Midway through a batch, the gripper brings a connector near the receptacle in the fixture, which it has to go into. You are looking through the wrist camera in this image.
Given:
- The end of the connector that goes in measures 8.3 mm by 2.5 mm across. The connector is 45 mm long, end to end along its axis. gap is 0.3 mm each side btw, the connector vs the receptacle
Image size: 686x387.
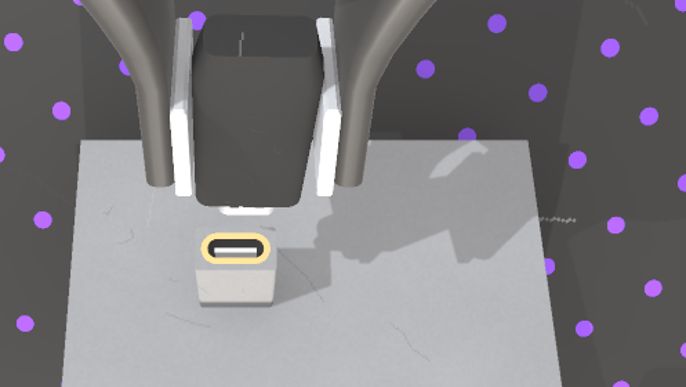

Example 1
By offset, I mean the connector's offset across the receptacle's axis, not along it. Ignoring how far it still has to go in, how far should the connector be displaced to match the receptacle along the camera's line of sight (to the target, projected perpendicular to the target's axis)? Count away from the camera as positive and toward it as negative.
-2.3 mm
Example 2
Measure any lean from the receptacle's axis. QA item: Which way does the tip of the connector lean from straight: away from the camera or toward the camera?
The tip leans 2° toward the camera.
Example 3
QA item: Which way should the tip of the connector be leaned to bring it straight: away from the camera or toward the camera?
The tip should be leaned 2° away from the camera.
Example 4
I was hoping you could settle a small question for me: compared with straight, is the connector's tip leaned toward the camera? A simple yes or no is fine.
Yes
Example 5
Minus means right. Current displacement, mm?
-1.6 mm
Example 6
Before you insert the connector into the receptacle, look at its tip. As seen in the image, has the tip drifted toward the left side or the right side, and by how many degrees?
The left side, 2 degrees
